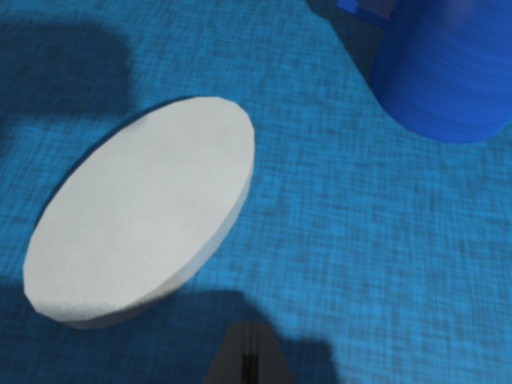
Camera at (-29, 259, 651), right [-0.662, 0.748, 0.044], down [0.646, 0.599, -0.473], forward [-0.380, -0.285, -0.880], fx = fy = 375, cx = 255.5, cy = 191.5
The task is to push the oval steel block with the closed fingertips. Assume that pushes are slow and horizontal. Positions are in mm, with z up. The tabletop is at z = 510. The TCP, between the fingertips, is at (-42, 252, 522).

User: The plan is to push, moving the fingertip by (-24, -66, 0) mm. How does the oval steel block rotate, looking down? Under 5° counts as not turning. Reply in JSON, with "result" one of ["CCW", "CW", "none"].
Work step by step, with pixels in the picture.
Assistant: The push goes from (249, 343) to (167, 176).
In the picture, it goes mostly up.
The center of mass is at (155, 200). Projected to the push's height, it's at (153, 196).
The push's line passes right of the center of mass.
Pushing up, right of the center of mass, turns it counterclockwise.
Answer: {"result": "CCW"}

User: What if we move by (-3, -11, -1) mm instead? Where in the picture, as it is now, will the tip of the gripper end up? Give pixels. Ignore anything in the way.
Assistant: (231, 312)
